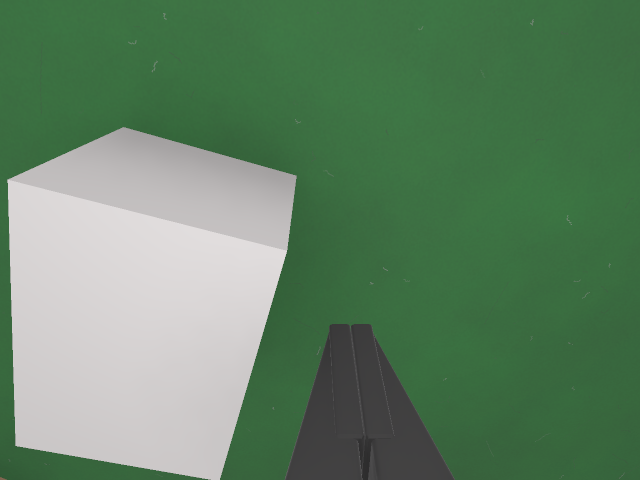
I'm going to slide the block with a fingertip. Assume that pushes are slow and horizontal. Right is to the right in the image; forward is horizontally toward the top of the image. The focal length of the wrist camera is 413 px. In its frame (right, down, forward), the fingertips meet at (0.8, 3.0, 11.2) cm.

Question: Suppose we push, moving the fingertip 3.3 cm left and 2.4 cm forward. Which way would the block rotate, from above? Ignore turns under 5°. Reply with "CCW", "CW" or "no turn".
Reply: CCW

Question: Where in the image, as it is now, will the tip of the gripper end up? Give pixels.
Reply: (218, 276)

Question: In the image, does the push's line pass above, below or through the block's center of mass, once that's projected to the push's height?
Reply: Above it
